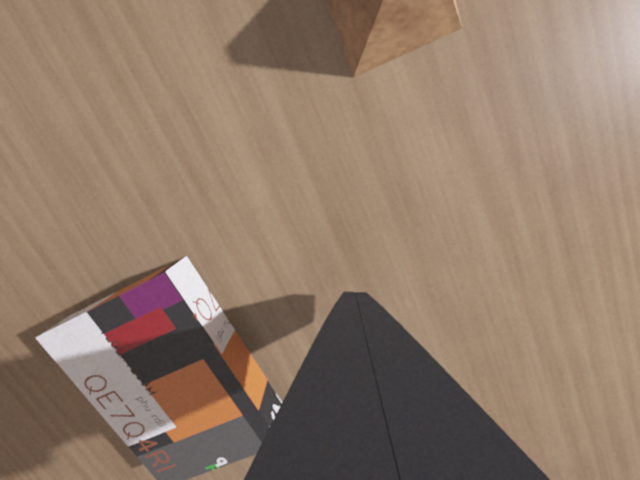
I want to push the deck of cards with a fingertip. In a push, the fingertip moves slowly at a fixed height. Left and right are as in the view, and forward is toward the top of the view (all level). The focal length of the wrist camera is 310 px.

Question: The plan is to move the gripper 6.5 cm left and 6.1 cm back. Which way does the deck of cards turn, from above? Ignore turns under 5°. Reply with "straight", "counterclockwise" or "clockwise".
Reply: clockwise
